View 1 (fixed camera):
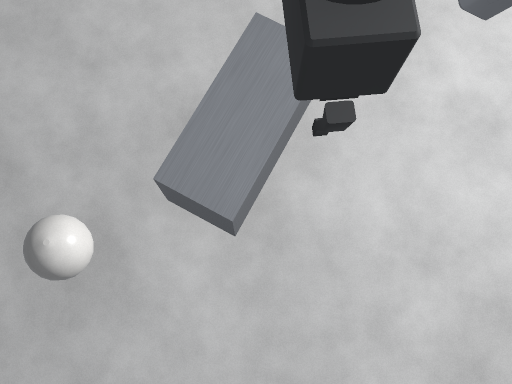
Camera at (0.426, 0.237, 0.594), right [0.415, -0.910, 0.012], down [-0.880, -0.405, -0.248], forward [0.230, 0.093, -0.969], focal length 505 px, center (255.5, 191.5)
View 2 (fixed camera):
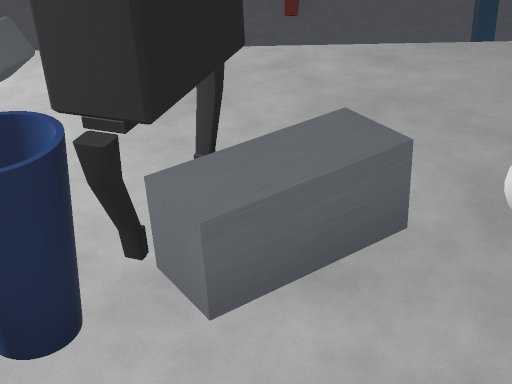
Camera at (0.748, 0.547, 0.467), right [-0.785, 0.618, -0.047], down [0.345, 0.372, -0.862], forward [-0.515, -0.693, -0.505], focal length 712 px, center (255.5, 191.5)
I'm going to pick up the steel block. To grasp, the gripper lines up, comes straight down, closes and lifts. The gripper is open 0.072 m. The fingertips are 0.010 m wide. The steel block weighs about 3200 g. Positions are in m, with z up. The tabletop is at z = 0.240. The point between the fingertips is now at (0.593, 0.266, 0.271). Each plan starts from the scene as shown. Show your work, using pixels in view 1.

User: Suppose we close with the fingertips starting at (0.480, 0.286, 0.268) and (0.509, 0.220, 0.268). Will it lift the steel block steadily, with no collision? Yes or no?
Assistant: Open fingertips: (217, 212) and (326, 214)
Their height above the table: 0.028 m
Way in: a finger hits the steel block at (213, 210).
Answer: No

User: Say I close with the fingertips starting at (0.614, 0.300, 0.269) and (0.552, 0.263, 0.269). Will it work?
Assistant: Open fingertips: (280, 38) and (291, 131)
Their height above the table: 0.029 m
Way in: a finger hits the steel block at (288, 117).
Answer: No.
